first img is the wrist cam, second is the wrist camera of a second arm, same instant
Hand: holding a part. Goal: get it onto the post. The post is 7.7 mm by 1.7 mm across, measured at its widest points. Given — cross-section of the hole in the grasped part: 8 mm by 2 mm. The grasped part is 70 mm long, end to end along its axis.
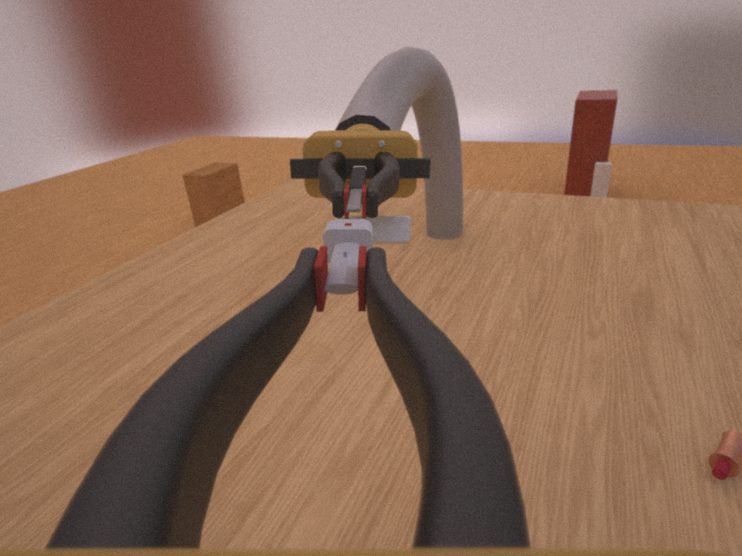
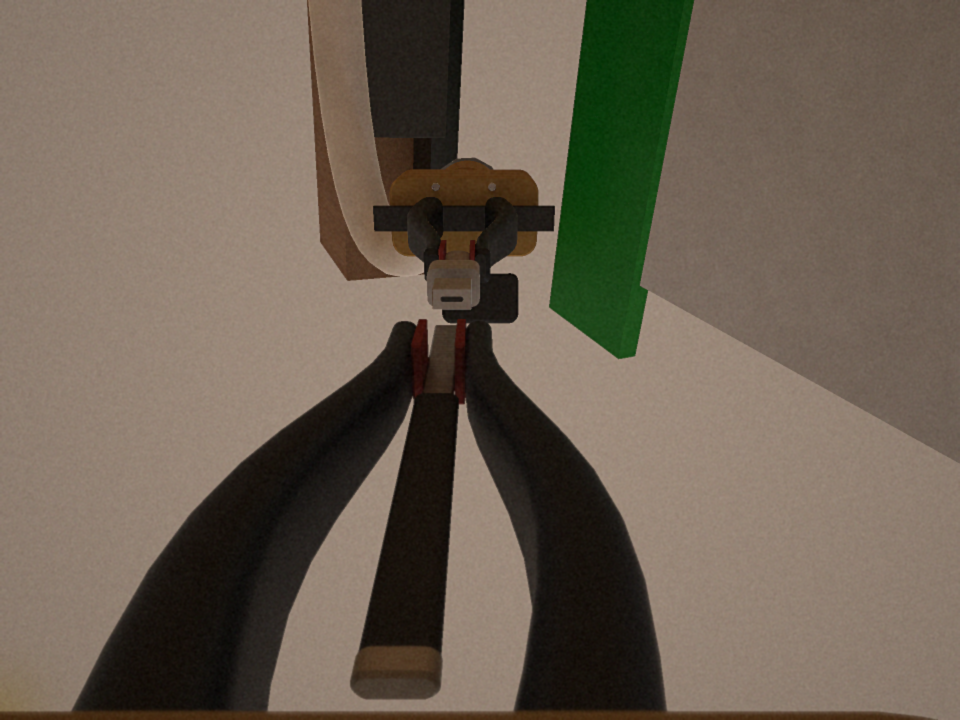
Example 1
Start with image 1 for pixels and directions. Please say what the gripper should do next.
It's lined up and straight, so slide it straight on.
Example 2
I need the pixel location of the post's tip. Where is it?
(353, 210)
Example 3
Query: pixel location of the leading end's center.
(351, 227)
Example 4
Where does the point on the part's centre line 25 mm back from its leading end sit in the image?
(348, 244)
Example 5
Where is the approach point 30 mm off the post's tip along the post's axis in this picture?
(350, 227)
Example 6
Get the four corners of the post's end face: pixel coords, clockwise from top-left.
(345, 209), (360, 209), (360, 212), (345, 212)
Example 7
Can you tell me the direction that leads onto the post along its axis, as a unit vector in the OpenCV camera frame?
[0.00, -0.38, 0.92]
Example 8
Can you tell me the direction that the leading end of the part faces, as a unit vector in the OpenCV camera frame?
[0.01, -0.38, 0.93]
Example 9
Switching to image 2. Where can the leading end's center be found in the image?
(451, 299)
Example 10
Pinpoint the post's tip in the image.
(447, 327)
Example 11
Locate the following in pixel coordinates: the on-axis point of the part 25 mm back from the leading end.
(454, 280)
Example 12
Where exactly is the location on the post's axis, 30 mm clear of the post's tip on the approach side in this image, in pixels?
(451, 298)
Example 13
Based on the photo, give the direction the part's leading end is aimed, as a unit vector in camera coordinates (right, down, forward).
[0.00, 0.38, -0.93]
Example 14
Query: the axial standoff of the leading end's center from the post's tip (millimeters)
29.4 mm
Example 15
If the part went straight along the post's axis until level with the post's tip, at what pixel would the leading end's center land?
(447, 327)
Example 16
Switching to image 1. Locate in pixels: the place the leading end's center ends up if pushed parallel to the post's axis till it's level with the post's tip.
(353, 210)
